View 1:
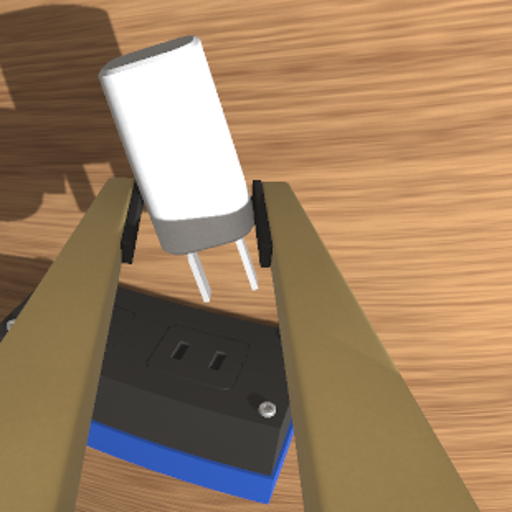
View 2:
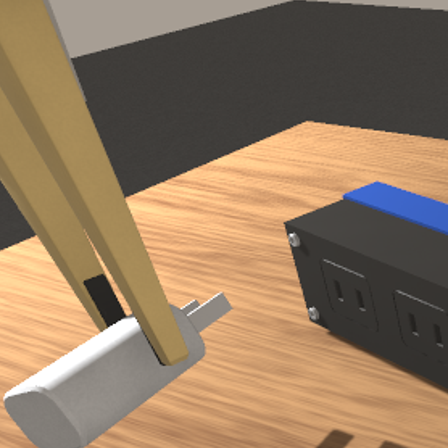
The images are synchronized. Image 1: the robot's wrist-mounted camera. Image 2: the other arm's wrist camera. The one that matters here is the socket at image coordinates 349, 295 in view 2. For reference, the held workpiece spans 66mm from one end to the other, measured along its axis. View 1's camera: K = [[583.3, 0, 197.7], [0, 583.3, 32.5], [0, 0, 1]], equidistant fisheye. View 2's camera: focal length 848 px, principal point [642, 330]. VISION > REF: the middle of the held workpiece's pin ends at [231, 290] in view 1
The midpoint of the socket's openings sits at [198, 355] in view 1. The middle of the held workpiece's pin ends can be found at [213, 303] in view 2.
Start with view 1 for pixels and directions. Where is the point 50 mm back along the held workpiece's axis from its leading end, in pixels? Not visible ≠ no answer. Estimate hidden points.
[169, 115]
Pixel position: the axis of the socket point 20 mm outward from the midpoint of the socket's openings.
[200, 311]
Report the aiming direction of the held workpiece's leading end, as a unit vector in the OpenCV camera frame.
[0.30, 0.95, 0.12]
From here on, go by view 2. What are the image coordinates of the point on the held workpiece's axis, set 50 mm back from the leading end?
[90, 389]
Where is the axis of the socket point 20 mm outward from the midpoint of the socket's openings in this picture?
[301, 318]
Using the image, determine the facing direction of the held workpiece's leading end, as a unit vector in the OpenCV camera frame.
[0.29, -0.51, 0.81]
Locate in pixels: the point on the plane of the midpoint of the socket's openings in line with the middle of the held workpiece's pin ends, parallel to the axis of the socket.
[321, 257]
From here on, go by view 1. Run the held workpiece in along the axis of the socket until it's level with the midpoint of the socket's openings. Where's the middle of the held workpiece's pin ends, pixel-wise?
[223, 391]
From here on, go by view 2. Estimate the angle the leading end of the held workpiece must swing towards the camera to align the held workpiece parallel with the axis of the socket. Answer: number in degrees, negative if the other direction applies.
18
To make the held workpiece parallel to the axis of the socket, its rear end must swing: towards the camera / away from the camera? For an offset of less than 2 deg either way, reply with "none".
Away
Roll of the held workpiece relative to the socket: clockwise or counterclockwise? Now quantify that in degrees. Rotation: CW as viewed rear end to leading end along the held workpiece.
Counterclockwise, 20 deg
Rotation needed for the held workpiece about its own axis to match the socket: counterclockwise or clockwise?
Clockwise
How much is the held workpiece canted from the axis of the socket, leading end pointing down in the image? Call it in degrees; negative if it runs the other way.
-10
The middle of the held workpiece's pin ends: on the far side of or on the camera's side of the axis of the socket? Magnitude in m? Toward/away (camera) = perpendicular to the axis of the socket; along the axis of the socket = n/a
Far side, 0.0051 m
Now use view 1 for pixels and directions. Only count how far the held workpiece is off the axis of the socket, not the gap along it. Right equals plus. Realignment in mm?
-8.3 mm
